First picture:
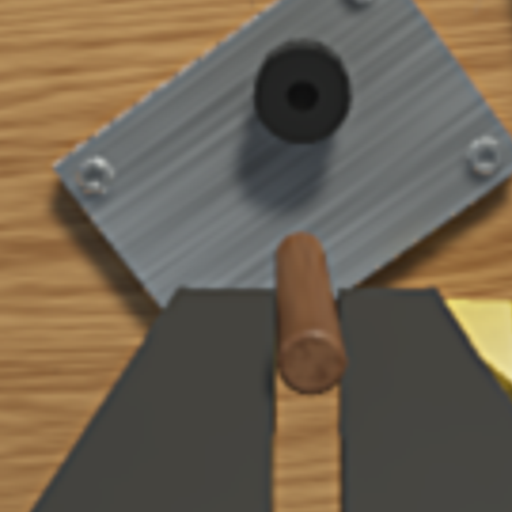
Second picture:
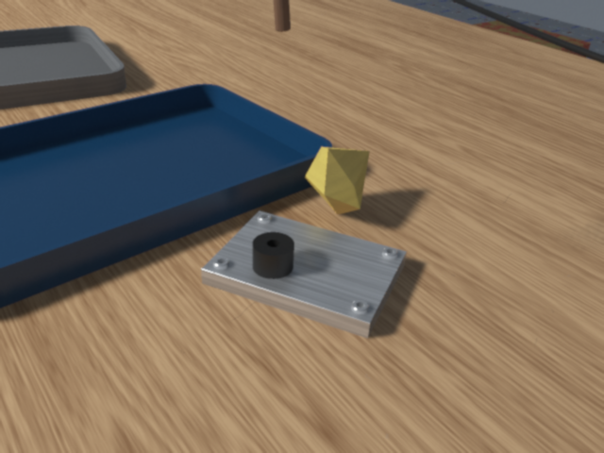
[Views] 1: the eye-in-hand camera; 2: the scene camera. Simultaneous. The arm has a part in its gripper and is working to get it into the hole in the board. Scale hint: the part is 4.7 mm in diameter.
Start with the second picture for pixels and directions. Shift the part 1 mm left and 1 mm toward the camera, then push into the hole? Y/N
No. Swing the part's rear end 5 degrees right, pivoting on its leading end. Then make that move, and push it straight in.
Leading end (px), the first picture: (300, 255)
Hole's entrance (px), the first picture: (302, 96)
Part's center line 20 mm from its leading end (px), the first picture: (306, 310)
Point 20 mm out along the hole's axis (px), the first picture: (301, 121)
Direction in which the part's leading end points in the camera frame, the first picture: [-0.03, -0.01, 1.00]
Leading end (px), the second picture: (283, 29)
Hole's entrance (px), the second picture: (273, 243)
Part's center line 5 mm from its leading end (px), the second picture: (282, 12)
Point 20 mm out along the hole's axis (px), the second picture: (274, 196)
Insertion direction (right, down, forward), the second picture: [-0.05, 0.84, 0.54]
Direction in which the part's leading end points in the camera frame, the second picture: [0.05, 0.83, 0.56]
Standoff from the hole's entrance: 77 mm
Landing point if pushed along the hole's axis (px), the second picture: (277, 242)
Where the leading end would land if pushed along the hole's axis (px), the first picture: (302, 106)
